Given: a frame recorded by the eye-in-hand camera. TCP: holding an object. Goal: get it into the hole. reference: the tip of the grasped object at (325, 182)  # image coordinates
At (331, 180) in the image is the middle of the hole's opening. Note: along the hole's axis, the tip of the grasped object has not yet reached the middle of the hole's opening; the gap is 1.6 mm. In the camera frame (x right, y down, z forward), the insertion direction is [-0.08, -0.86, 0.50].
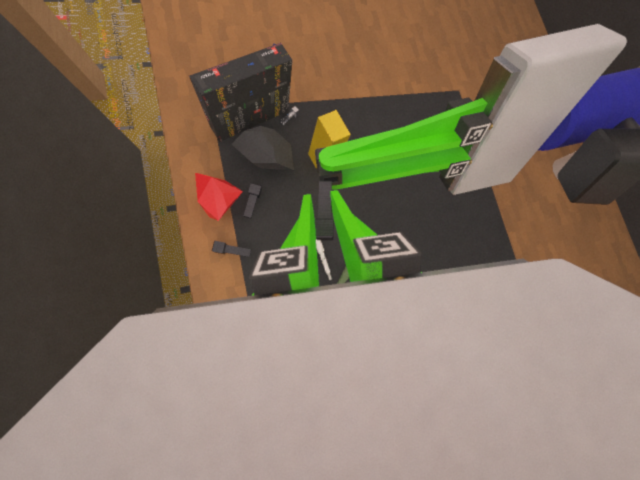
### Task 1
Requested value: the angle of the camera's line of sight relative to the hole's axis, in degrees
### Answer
46°

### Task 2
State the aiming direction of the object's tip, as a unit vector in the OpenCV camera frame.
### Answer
[0.03, -0.98, 0.19]

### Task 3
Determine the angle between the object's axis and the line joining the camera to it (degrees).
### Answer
65°

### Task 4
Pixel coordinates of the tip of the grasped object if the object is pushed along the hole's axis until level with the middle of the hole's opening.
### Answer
(325, 181)

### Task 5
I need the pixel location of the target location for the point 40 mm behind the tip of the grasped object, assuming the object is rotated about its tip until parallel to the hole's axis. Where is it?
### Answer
(330, 224)

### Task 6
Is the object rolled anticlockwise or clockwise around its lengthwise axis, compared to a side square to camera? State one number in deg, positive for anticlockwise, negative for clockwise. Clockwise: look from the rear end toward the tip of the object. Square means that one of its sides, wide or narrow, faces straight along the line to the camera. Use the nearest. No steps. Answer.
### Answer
4

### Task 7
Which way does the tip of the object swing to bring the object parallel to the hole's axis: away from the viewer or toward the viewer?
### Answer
away

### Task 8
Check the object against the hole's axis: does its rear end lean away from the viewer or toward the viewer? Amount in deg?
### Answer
away, 18°

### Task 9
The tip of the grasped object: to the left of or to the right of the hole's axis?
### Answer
left

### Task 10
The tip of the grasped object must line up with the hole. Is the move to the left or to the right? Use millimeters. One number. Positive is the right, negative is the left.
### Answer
4.7

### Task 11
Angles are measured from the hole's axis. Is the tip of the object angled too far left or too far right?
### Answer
Too far right

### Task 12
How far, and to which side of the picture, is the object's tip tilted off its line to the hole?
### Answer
8° to the right

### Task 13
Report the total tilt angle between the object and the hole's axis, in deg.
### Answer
20°
